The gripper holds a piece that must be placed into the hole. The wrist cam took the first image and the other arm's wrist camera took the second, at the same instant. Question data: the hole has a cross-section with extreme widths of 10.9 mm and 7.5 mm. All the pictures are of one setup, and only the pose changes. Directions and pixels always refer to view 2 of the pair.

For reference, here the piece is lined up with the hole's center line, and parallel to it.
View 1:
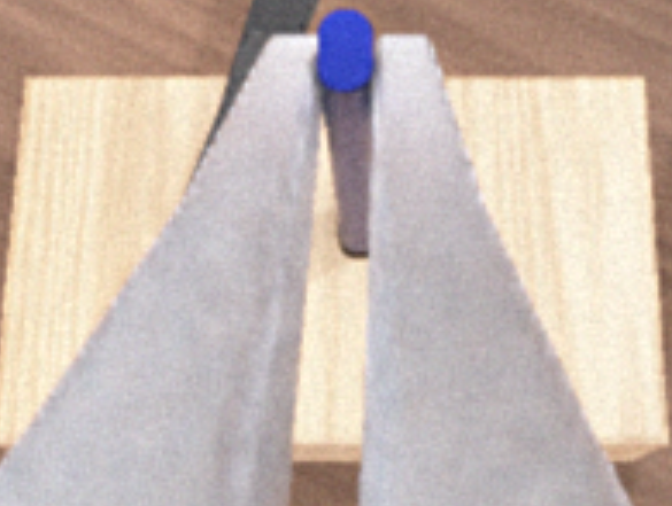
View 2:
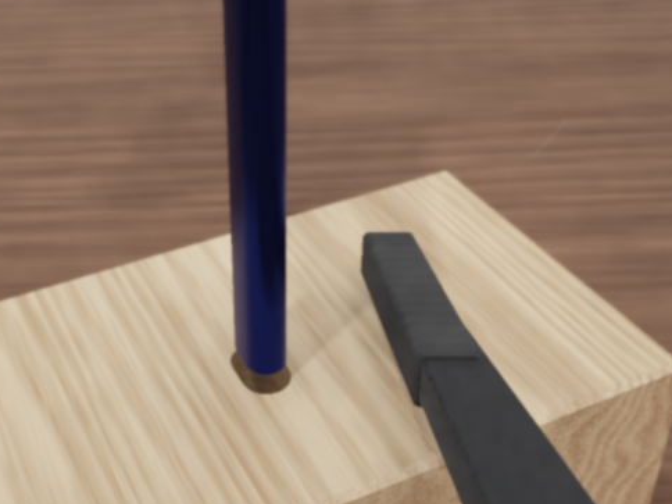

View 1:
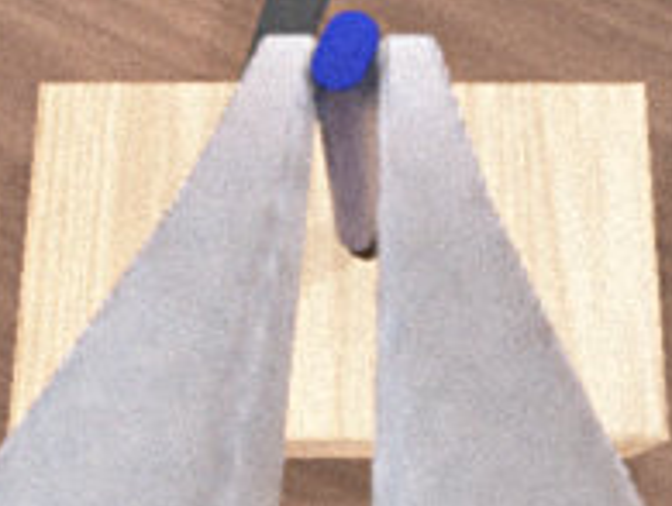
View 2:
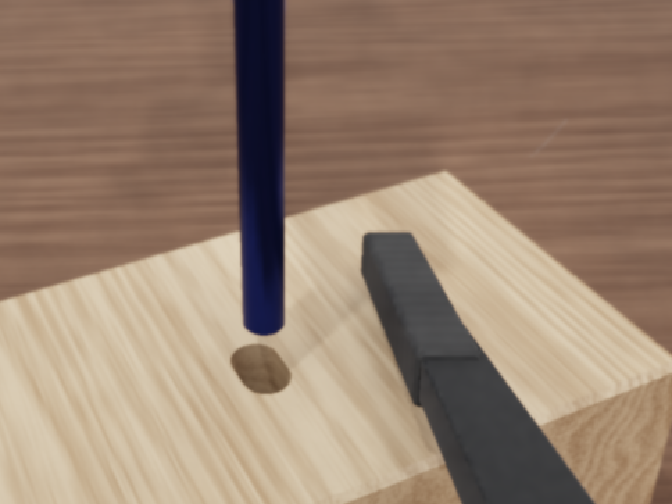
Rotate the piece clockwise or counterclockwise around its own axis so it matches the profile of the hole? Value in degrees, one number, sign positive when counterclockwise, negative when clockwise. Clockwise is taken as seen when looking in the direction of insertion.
+25
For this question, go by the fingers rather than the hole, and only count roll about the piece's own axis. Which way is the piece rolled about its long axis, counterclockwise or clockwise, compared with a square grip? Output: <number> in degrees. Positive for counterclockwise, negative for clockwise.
-25
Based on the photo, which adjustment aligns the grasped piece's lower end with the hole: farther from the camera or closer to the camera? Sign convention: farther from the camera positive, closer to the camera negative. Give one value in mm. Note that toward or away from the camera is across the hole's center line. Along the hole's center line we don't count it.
-1.4
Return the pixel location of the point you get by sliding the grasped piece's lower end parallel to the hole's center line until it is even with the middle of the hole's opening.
[264, 361]

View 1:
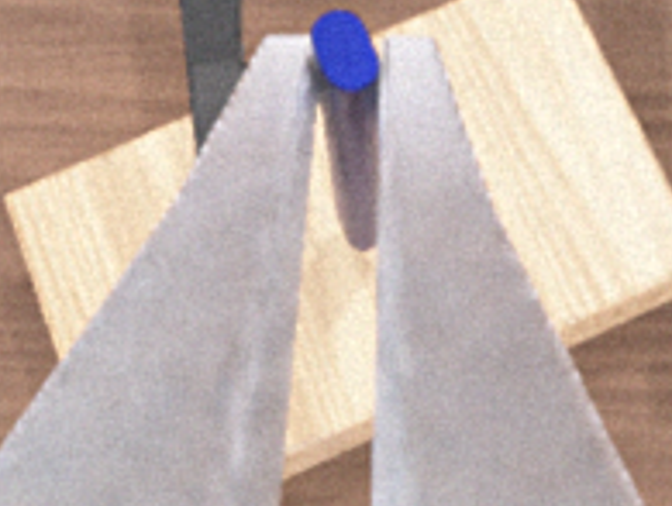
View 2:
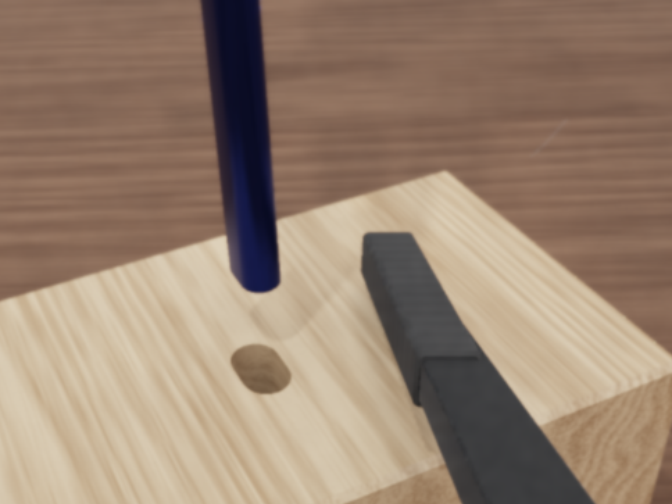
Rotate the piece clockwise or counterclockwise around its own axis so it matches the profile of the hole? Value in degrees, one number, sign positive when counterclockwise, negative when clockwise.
0
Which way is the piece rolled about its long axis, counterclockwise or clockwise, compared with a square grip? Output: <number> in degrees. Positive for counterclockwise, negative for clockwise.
+24
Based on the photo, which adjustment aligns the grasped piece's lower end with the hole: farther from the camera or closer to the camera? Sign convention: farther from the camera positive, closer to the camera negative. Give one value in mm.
-6.9
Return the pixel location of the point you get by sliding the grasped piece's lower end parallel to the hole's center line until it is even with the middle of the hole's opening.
[256, 336]

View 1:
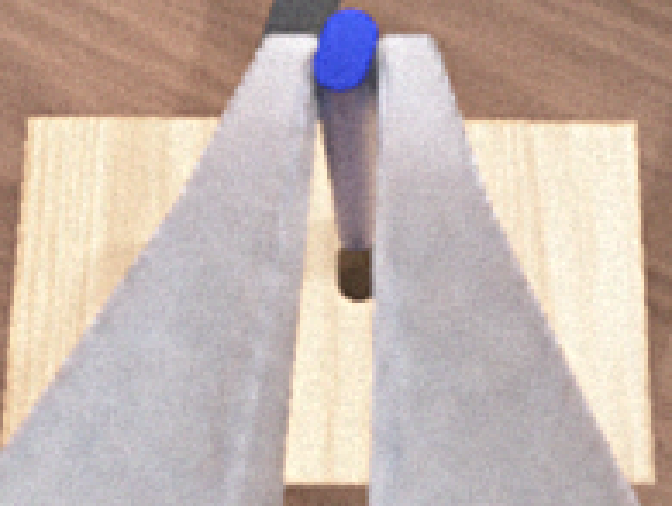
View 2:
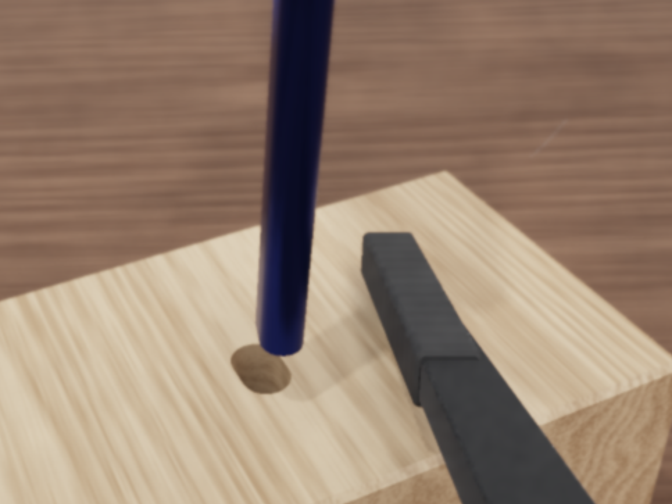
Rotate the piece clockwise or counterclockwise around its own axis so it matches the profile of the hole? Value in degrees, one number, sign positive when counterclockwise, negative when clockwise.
+18
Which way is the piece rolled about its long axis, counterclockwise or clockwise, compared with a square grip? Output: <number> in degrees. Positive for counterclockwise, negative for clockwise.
-18
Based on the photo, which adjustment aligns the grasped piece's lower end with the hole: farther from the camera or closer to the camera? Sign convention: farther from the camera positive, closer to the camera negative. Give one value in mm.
+5.2
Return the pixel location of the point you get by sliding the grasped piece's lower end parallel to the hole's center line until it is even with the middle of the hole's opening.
[279, 394]

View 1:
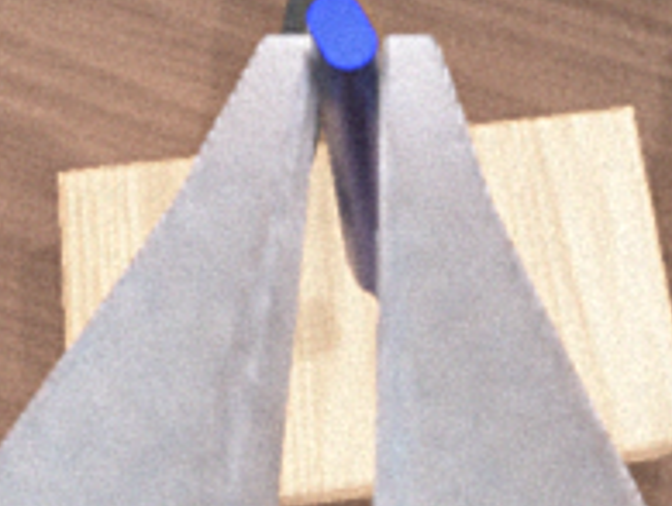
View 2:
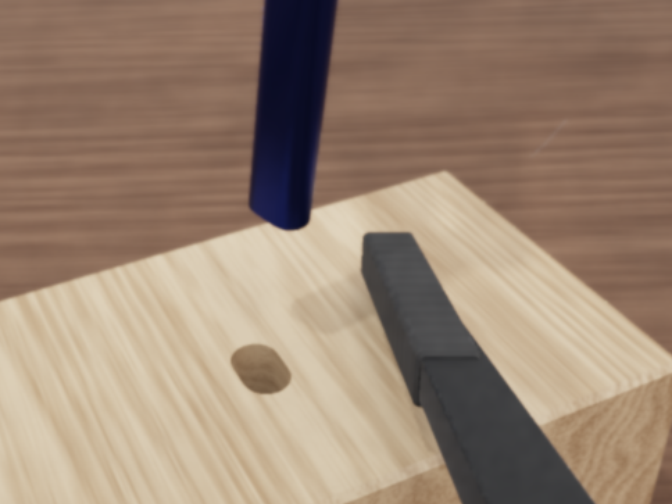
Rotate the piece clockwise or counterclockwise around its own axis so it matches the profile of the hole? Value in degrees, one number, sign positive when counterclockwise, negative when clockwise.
-20
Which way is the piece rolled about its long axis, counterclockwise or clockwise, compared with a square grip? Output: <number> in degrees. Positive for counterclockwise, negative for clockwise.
+27
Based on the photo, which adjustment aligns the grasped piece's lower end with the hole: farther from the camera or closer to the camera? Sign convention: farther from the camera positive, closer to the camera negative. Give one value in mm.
-4.2
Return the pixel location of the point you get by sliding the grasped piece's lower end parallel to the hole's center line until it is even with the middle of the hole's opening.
[279, 348]

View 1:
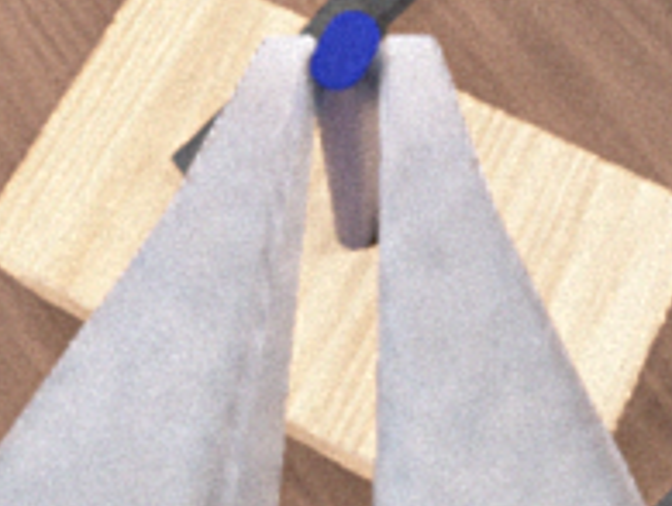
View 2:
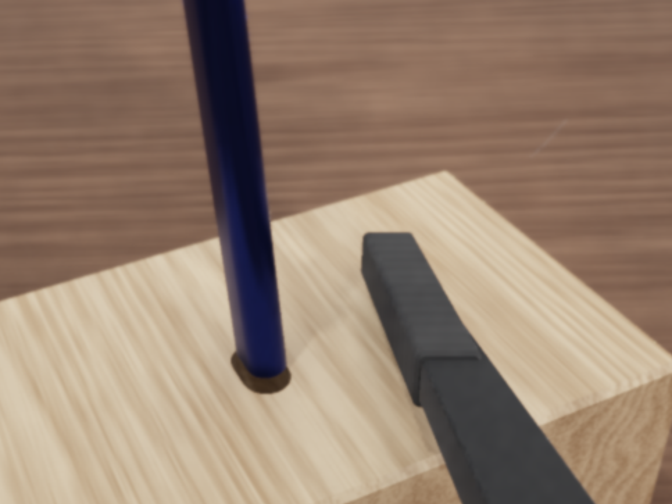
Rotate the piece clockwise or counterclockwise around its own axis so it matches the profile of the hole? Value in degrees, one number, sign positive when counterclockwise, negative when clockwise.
0
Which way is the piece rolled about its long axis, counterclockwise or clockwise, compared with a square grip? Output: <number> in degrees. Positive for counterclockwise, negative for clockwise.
-28
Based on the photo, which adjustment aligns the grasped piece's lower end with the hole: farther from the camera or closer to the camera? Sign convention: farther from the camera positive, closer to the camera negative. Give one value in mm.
-2.0
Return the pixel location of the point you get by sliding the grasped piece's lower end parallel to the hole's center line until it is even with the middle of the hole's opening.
[261, 359]
